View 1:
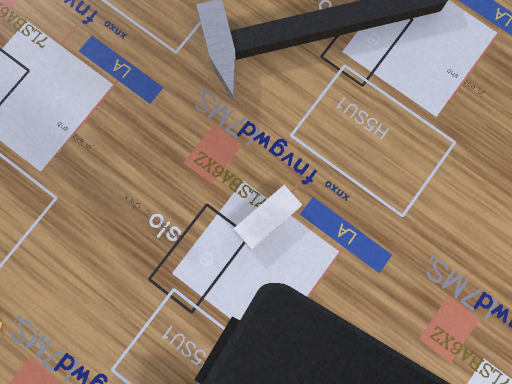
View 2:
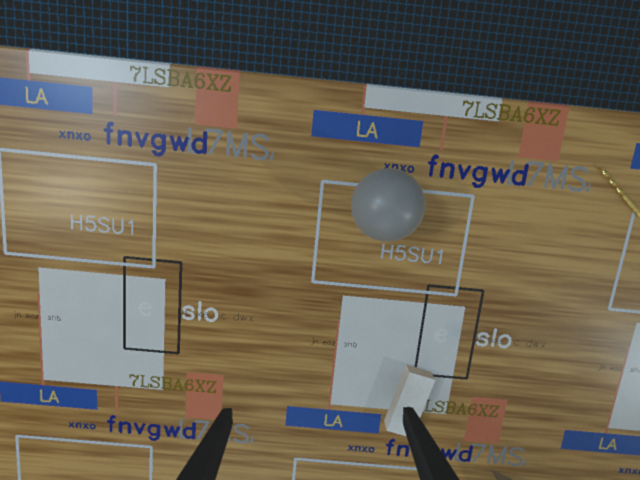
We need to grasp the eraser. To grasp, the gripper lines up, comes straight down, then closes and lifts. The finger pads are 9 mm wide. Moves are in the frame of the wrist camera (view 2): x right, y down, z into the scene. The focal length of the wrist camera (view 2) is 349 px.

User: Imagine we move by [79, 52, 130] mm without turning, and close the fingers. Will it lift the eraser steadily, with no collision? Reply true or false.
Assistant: true

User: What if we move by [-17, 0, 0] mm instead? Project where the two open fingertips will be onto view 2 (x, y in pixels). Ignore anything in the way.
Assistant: [193, 414] and [364, 413]

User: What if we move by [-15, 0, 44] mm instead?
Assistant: [225, 376] and [357, 375]
